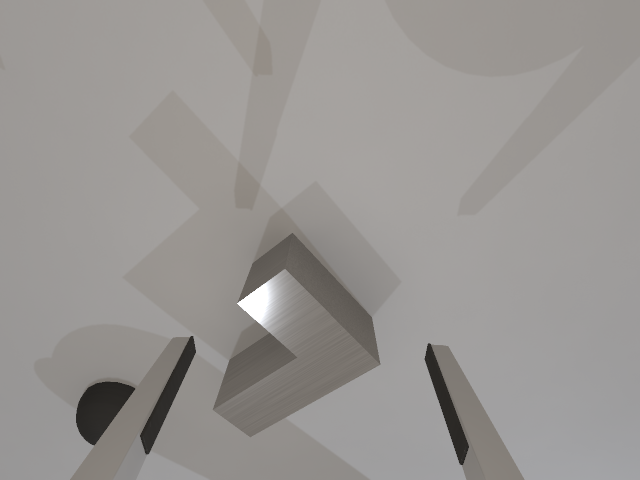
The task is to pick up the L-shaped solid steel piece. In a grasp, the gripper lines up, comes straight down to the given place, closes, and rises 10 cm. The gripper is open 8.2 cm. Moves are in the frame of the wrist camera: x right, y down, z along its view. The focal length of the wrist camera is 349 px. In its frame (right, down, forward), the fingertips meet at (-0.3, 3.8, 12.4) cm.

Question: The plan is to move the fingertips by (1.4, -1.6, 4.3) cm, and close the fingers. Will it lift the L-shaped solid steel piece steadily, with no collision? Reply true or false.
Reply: false

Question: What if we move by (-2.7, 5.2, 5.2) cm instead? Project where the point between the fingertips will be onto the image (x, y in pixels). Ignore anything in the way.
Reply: (260, 419)

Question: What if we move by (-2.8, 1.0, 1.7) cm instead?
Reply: (241, 360)

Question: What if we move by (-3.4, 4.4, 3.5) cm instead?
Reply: (236, 421)

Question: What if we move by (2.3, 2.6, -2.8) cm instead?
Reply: (393, 475)
